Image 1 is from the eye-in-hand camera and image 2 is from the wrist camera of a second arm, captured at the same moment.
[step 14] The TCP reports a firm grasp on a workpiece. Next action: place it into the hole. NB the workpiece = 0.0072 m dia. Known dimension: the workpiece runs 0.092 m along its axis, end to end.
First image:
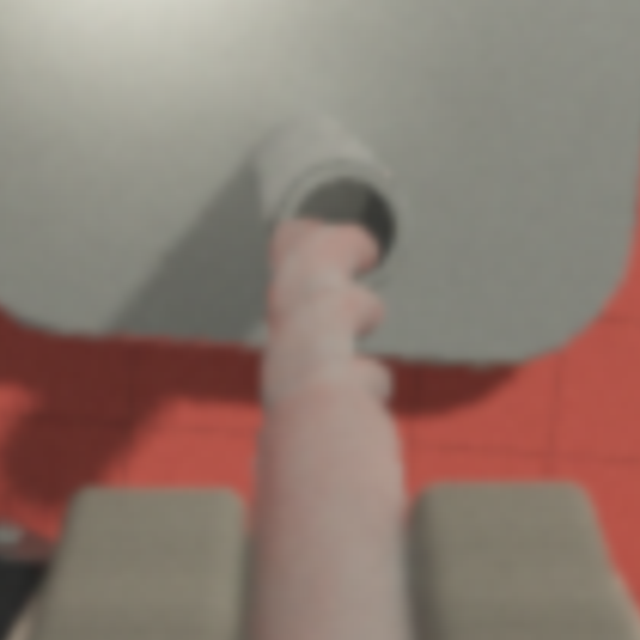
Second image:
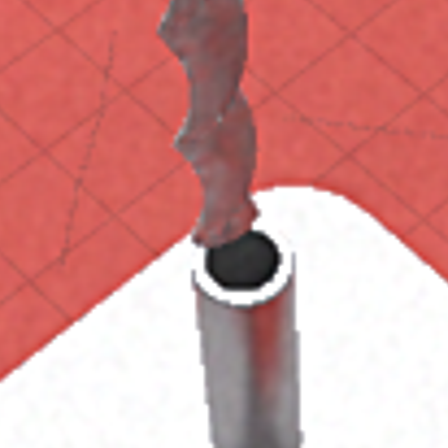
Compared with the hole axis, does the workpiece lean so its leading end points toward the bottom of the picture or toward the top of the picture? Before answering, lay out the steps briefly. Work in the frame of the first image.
Leading end at [323, 248]
50 mm back along its center line: [326, 444]
If it were straight, that would be at [396, 386]
The difference has a component of 58.3 px toward the bottom of the picture
At about 19.35 px/mm, that's 58.3 / 19.35 = 3.0 mm
Its tail end leans asin(3.0 / 50) = 3° that way, so its leading end points toward the top of the picture
Final answer: Up
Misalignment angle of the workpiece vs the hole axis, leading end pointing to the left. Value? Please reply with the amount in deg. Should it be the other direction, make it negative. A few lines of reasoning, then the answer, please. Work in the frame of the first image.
Leading end at [323, 248]
50 mm back along its center line: [326, 444]
If it were straight, that would be at [396, 386]
The difference has a component of 68.5 px to the left
At about 19.69 px/mm, that's 68.5 / 19.69 = 3.5 mm
Its tail end leans asin(3.5 / 50) = 4° that way, so its leading end points to the right
Final answer: -4
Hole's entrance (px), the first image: [343, 229]
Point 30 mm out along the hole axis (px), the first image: [383, 294]
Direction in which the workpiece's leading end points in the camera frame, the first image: [0.01, -0.28, 0.96]
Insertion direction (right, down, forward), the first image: [-0.05, -0.23, 0.97]
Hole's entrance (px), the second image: [242, 260]
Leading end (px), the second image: [224, 226]
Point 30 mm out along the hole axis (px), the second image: [227, 71]
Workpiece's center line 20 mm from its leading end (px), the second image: [212, 116]
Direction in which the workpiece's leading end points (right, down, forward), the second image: [-0.04, 0.48, 0.87]
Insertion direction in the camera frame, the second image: [-0.03, 0.56, 0.83]
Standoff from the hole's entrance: 8.5 mm
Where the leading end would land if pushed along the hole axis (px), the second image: [228, 275]
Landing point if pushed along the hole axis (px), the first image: [315, 231]
